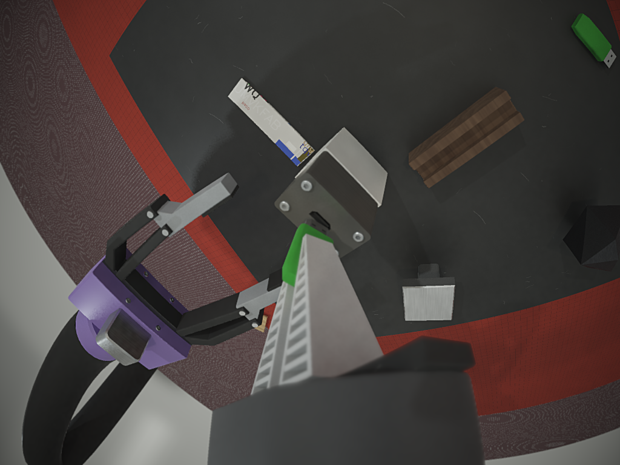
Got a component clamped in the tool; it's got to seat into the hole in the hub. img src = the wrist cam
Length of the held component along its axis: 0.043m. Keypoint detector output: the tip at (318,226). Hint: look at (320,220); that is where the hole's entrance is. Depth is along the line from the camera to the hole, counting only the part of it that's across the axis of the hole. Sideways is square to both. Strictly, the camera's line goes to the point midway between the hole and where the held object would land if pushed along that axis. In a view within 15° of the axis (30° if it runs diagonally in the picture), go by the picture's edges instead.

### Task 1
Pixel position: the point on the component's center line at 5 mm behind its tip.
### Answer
(316,231)
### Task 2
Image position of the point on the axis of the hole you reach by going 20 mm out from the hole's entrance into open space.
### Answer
(309,242)
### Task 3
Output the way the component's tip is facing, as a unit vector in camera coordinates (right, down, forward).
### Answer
[0.18, -0.58, 0.79]
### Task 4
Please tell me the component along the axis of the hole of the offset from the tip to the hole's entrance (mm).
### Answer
4.6
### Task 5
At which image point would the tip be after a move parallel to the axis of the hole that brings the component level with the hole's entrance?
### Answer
(320,221)
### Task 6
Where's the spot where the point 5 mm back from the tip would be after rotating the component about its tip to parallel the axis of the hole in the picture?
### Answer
(315,231)
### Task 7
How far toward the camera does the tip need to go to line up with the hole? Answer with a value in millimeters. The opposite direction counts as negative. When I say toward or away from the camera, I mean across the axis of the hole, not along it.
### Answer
+0.8
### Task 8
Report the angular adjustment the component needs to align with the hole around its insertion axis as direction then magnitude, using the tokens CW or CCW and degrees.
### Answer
CW 11
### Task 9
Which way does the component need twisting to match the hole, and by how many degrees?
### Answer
Clockwise, 11°
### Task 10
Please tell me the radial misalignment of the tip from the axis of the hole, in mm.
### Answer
0.8
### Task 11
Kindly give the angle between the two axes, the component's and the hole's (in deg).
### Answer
8
